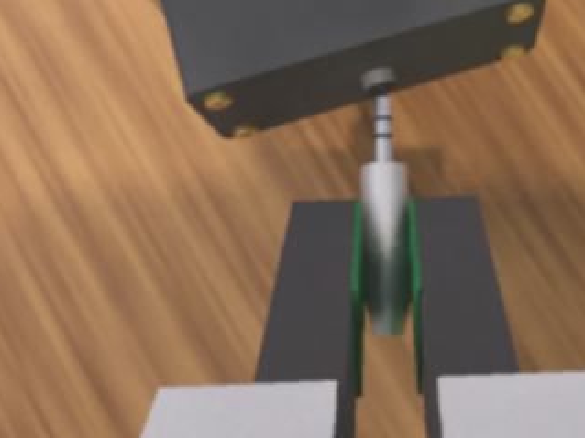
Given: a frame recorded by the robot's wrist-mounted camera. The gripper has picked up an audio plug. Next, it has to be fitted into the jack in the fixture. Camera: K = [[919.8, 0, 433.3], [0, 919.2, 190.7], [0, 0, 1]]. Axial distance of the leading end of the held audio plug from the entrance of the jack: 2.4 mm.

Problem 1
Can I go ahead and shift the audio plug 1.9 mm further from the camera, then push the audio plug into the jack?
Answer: Not yet. Tilt the audio plug's back end 15° to the right and 3° nearer to the camera, pivoting on its tip. Then make that move, and push it straight in.

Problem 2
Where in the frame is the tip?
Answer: (382, 96)

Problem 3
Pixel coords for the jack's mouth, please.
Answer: (380, 87)

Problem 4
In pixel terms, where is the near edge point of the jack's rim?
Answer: (379, 84)

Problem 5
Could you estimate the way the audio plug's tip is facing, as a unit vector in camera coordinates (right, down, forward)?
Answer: [-0.04, -0.99, 0.15]

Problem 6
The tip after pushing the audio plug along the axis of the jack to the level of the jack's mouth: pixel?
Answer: (378, 85)
